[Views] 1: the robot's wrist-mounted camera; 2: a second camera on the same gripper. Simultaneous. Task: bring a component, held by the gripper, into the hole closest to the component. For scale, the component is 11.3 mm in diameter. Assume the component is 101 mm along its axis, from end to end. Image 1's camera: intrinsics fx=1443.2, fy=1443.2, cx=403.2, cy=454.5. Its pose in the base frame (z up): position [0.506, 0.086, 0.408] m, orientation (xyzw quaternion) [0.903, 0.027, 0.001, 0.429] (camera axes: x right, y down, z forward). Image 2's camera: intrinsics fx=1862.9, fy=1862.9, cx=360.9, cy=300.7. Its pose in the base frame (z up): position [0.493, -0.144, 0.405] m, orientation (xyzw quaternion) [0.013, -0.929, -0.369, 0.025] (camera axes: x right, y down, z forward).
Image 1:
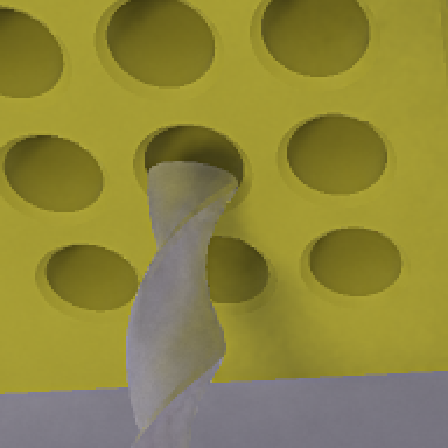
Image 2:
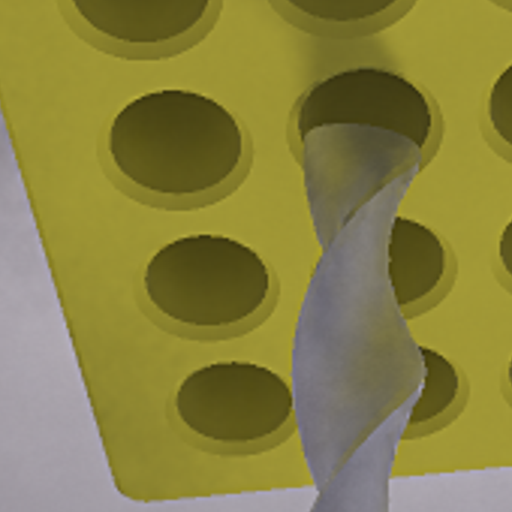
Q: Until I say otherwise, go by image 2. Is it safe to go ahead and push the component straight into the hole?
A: Not yet. Tilt the component's rear end 3° right, pivoting on its leading end. Then slide it straight in.
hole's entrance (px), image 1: x=193, y=171
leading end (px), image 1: x=193, y=177
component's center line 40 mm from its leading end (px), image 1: x=168, y=421
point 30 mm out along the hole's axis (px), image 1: x=162, y=344
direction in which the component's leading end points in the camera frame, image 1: [-0.02, -0.78, 0.63]
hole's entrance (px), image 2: x=365, y=130
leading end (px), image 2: x=362, y=145
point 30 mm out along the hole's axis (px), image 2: x=378, y=353
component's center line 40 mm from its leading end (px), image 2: x=357, y=461
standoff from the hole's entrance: 2 mm
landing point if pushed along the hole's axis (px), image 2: x=362, y=134
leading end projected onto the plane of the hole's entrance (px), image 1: x=195, y=169
